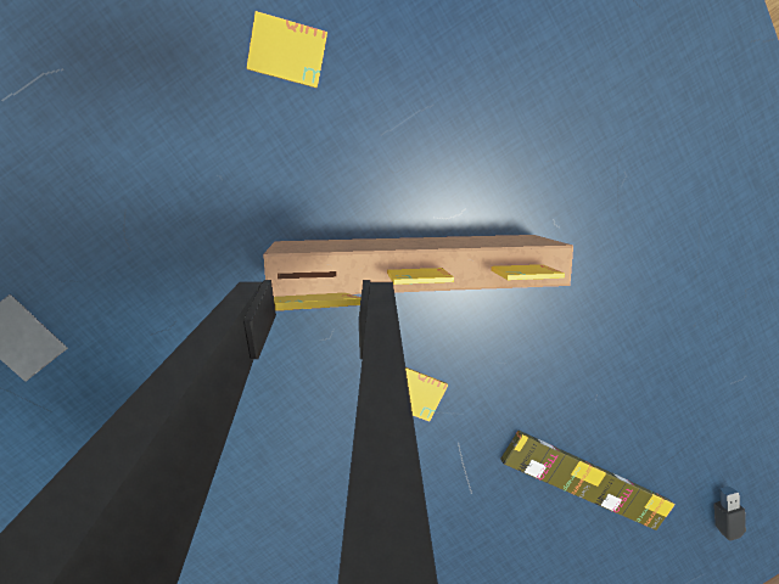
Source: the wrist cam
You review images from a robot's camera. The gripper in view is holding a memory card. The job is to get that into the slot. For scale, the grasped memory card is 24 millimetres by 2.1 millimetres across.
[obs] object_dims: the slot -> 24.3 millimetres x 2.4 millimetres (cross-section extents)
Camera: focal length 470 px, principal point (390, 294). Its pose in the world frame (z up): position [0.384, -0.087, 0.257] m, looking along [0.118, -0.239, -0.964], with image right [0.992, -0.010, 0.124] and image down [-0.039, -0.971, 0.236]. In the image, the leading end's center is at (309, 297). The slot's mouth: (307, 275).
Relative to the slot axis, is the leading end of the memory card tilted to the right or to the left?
Left
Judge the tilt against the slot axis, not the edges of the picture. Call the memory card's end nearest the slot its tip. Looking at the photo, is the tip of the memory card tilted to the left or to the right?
To the left.
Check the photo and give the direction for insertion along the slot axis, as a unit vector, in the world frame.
[0.00, 0.00, -1.00]
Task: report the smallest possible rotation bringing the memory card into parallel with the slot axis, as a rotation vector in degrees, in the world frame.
[10, -8, 0]
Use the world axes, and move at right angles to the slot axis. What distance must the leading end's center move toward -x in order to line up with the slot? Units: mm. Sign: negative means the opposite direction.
2.6
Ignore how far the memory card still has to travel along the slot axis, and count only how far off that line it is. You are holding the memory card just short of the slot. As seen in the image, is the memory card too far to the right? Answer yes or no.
Yes
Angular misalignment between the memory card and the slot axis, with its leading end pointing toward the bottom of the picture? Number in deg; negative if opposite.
10
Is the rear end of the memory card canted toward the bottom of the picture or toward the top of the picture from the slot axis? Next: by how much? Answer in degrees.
Up, 10°
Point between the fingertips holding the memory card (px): (318, 297)
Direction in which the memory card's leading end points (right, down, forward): [-0.26, -0.05, 0.97]
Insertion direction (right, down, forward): [-0.12, -0.24, 0.96]
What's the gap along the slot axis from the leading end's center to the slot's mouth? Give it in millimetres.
Hard to tell from nearly end-on: probably 35 to 56 mm. A look from the side would help.
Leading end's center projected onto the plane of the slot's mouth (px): (313, 274)
